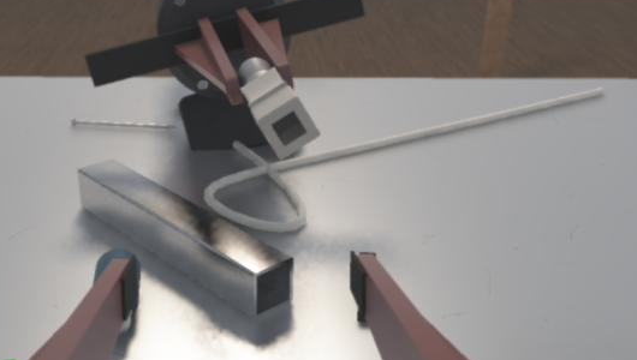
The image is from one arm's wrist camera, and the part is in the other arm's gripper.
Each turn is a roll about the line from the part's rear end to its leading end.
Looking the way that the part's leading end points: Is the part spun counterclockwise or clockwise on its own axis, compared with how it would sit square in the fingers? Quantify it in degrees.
Clockwise, 18 degrees
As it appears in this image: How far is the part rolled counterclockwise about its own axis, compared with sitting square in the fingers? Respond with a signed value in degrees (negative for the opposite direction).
18
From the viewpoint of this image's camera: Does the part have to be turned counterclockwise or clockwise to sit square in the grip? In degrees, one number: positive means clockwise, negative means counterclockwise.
18
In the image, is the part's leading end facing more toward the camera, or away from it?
Toward
